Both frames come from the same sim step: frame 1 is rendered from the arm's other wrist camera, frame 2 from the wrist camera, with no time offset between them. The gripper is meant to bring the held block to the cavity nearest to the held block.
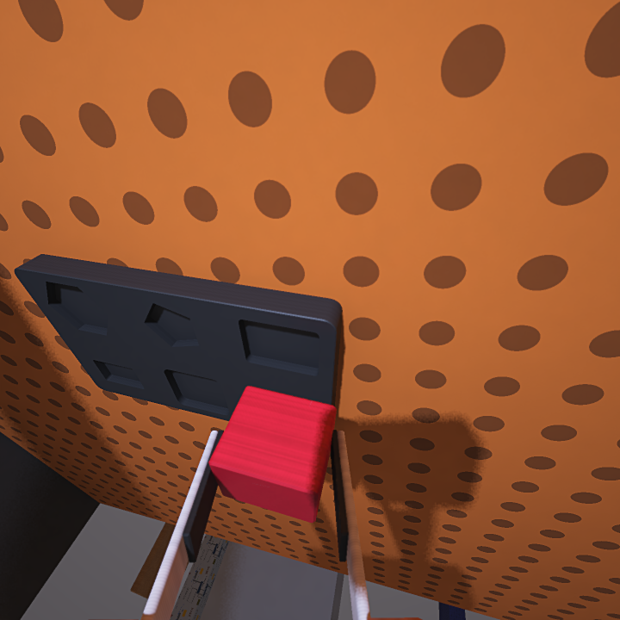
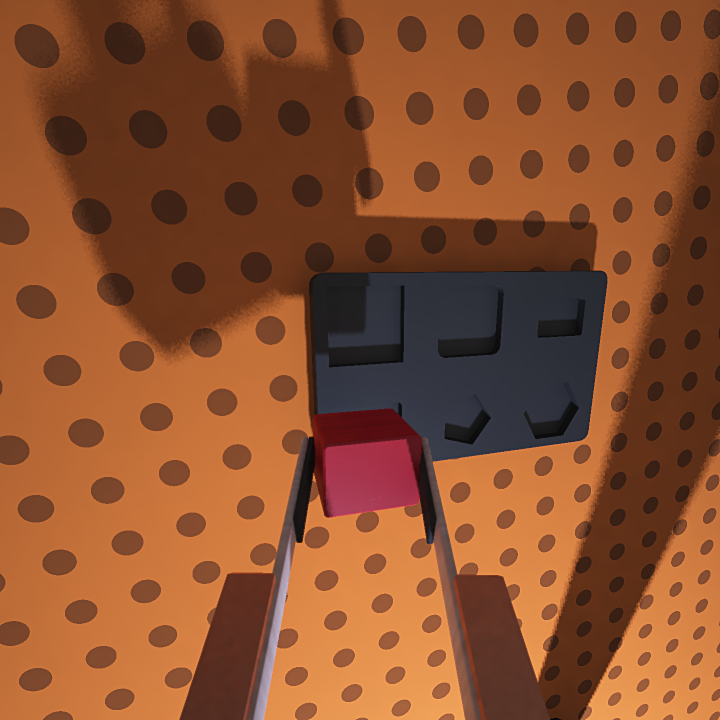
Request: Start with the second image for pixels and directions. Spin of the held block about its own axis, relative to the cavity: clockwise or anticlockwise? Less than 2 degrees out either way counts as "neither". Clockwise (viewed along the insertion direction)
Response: neither
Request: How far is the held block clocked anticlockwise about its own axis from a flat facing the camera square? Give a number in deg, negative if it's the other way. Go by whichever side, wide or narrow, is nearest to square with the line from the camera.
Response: -27
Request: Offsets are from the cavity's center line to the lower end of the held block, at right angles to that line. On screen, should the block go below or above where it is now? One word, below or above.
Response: below
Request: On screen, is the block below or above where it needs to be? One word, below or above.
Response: above
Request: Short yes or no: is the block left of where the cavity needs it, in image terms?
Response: Yes
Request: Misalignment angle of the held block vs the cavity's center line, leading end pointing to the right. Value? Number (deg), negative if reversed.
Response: 0
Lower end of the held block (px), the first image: (291, 414)
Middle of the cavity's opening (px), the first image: (279, 348)
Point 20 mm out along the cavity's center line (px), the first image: (264, 381)
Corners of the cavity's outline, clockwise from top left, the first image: (237, 318), (319, 333), (318, 376), (246, 361)
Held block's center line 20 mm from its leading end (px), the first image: (275, 460)
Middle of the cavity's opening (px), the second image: (367, 432)
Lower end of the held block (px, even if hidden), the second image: (354, 441)
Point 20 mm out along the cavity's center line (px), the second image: (378, 447)
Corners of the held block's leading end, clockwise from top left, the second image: (314, 415), (392, 409), (390, 464), (315, 473)
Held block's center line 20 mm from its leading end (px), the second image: (365, 461)
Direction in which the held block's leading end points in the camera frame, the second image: [-0.24, -0.20, 0.95]
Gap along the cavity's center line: 27.3 mm
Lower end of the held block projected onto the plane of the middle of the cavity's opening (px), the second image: (342, 419)
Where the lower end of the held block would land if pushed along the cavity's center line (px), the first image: (307, 365)
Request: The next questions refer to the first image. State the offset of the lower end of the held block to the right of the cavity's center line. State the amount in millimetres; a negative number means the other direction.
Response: 15.8
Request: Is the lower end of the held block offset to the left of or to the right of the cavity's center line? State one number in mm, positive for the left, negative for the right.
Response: -15.8
